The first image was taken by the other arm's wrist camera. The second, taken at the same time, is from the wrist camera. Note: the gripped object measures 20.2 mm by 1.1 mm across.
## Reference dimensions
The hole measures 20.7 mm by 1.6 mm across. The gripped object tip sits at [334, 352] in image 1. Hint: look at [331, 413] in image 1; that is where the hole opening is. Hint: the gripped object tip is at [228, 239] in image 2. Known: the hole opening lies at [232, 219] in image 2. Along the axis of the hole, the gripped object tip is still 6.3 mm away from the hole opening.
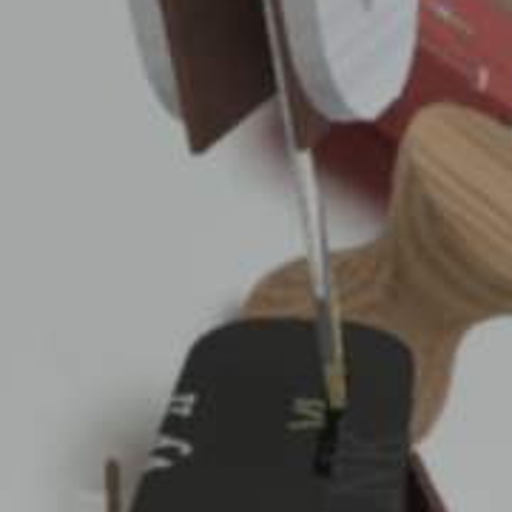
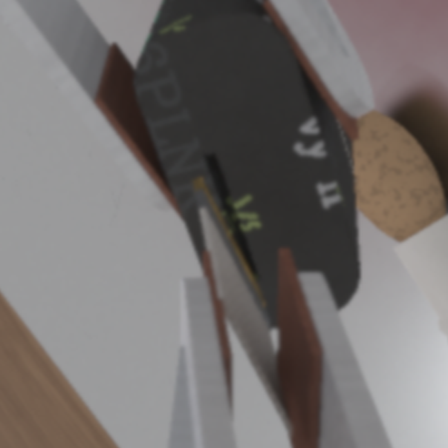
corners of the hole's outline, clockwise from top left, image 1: [332, 359], [350, 360], [330, 475], [310, 474]
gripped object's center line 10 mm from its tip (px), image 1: [317, 248]
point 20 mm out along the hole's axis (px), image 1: [337, 205]
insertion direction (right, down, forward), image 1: [0.07, 0.87, 0.49]
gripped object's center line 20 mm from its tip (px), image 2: [244, 309]
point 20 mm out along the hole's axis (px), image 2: [222, 291]
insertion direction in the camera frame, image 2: [0.17, -0.46, 0.87]
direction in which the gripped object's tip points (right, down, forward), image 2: [0.02, -0.41, 0.91]
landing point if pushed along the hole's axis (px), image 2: [231, 218]
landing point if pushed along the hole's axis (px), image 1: [332, 414]
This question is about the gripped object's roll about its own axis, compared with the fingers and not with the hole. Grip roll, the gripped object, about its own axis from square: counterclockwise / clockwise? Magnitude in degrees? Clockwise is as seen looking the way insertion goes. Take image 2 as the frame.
25 degrees counterclockwise
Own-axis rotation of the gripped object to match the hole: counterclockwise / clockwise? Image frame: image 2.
clockwise
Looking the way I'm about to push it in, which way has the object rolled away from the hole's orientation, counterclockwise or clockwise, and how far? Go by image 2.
Counterclockwise, 7°.
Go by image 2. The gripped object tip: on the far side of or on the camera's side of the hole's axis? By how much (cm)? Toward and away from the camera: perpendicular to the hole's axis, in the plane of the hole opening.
0.00 cm
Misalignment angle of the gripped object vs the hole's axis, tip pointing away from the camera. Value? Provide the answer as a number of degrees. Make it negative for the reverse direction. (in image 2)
+4
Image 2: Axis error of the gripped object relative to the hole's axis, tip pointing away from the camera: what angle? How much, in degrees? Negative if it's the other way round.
+4
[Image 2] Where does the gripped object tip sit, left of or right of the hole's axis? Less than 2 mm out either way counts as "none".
none
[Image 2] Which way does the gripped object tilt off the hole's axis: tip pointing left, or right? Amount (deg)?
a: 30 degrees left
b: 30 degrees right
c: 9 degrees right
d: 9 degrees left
d
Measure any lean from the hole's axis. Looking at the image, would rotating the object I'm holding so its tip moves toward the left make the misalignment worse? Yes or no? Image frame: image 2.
Yes
